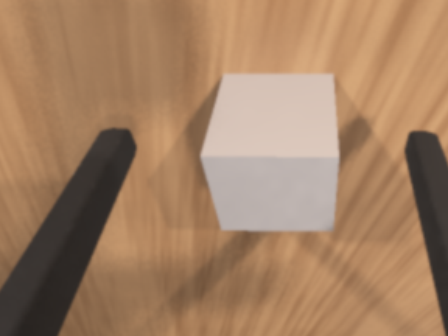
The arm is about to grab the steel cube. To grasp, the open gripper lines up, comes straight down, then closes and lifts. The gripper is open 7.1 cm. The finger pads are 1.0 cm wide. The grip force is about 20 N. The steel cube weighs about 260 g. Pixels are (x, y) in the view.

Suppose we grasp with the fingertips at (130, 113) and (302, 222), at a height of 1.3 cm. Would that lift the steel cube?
No
